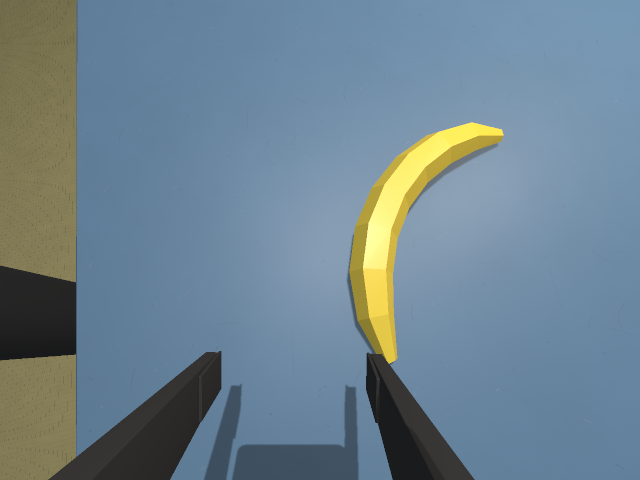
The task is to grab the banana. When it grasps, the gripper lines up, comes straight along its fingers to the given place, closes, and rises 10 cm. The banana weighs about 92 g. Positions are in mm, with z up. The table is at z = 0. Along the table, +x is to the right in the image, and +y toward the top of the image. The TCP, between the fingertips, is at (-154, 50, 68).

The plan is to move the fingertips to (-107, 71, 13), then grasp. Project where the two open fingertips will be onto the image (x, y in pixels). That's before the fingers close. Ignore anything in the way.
(325, 324) and (425, 325)

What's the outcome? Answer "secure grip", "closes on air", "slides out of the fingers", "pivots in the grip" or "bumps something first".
slides out of the fingers
